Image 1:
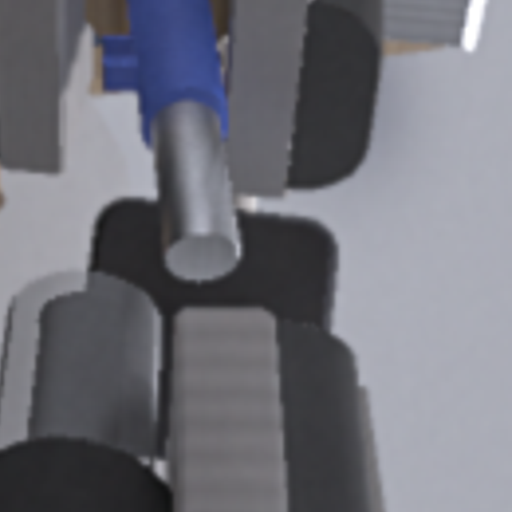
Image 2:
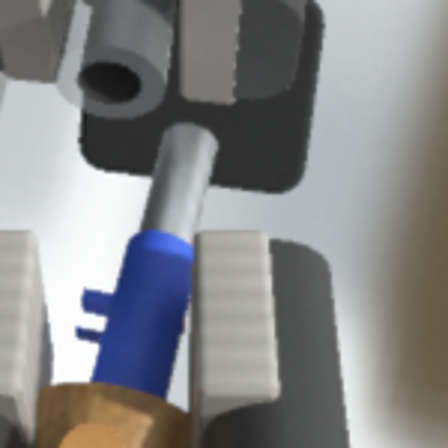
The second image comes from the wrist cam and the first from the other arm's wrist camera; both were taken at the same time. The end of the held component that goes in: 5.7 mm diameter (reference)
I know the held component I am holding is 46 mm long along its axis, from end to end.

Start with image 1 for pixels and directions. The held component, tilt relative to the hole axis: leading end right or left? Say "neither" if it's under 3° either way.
Right

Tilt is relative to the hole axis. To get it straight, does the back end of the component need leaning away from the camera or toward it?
Away from the camera

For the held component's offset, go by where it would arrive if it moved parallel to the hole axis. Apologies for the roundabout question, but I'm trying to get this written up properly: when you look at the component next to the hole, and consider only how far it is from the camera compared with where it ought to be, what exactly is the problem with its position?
It's too close to the camera

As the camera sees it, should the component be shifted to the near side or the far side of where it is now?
the far side
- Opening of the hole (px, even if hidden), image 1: (83, 322)
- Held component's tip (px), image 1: (202, 257)
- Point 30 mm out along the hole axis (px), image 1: (106, 67)
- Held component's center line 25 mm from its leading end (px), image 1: (172, 34)
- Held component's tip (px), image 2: (190, 139)
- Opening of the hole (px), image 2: (109, 83)
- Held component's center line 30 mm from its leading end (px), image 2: (122, 412)
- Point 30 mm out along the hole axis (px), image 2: (62, 351)
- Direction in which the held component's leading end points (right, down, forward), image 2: [0.21, -0.79, 0.57]
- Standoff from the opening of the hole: 2.4 mm
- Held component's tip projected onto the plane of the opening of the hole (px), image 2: (192, 121)
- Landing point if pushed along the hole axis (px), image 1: (202, 281)
